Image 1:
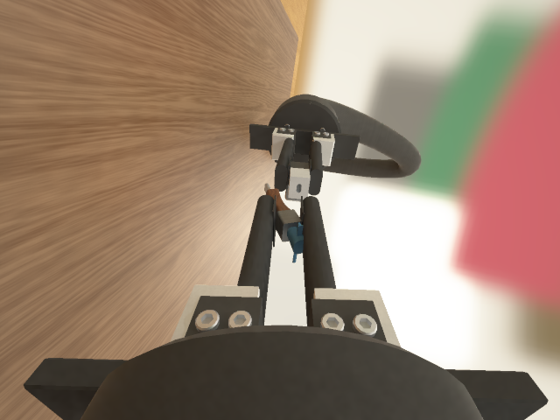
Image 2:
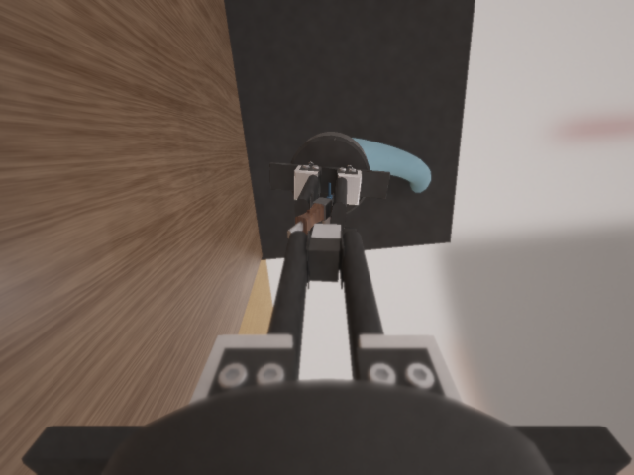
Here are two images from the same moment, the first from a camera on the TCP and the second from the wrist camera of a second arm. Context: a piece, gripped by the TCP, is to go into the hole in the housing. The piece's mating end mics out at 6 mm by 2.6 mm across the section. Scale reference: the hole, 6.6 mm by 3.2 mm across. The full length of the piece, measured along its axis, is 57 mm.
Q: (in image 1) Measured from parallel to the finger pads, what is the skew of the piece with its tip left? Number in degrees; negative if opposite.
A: 21

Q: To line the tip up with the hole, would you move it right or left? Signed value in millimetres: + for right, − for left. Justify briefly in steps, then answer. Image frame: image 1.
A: Tip at [266, 187], hole at [298, 188]
Gap along the axis ≈ 7.4 mm
Pushed straight in, it lands at [267, 181]
Its miss has a component of 32.0 px left
Scale that way ≈ 1.53 px/mm
Offset = 32.0 / 1.53 = 20.9 mm
So: 20.9

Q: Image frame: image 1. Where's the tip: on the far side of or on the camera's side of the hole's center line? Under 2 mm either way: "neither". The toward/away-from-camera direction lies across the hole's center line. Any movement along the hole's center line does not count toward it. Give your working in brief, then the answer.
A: Tip at [266, 187], hole at [298, 188]
Gap along the axis ≈ 7.4 mm
Pushed straight in, it lands at [267, 181]
Its miss has a component of 4.5 px towards the camera
Scale that way ≈ 1.36 px/mm
Offset = 4.5 / 1.36 = 3.3 mm
So: Camera's side

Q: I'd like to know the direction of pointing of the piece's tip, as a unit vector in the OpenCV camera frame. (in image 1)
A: [-0.34, -0.56, 0.76]

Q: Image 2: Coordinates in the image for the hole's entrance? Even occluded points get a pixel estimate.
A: [327, 238]

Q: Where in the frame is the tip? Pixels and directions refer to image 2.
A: [289, 235]

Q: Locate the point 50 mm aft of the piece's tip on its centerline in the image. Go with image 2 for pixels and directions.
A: [328, 203]

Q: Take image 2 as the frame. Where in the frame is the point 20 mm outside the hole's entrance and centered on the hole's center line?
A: [330, 221]

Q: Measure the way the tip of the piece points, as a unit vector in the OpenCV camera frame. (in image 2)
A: [-0.43, 0.45, -0.78]

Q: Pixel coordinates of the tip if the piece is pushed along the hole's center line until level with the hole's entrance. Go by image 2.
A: [286, 242]

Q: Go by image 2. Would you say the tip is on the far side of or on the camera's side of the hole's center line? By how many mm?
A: Far side, 8.3 mm
